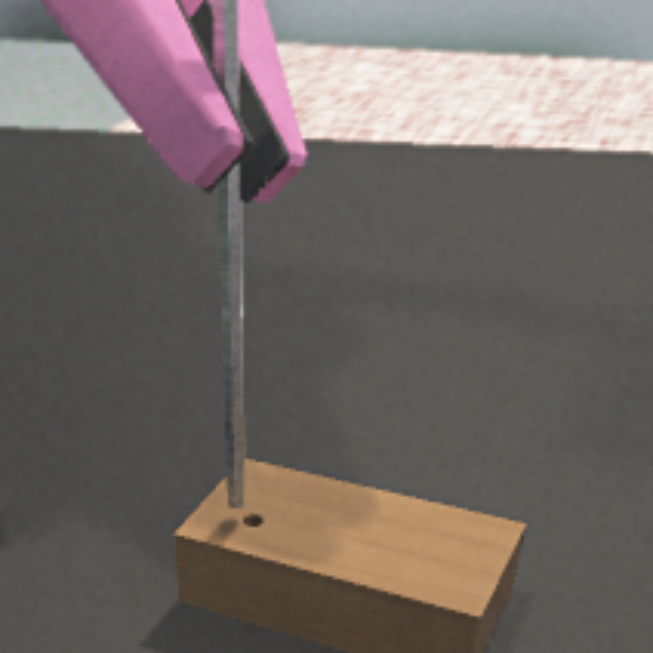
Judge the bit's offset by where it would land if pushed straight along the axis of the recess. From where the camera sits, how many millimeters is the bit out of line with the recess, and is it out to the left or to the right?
3 mm, to the left

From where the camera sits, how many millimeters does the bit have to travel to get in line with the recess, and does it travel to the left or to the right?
3 mm, to the right

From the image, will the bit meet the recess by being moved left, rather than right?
No
